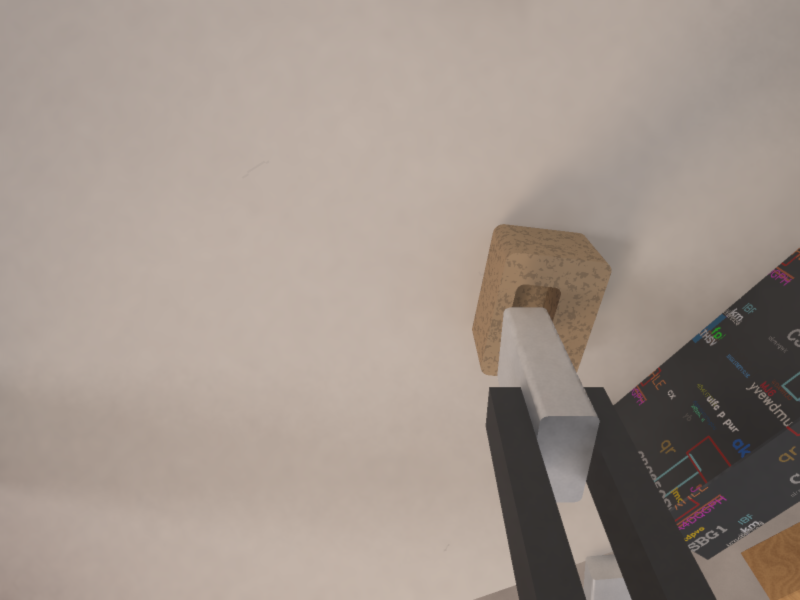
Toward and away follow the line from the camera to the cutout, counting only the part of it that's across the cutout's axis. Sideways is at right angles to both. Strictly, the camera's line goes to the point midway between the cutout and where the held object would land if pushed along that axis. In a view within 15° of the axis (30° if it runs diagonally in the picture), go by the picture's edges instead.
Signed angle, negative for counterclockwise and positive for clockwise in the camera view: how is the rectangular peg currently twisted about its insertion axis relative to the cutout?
-7°

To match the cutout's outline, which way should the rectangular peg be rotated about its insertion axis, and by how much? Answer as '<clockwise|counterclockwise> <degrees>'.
clockwise 7

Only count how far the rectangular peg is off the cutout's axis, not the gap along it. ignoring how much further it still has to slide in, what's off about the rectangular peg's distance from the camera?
it's too close

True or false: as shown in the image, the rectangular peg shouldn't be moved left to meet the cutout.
True

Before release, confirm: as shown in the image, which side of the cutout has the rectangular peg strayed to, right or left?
Left
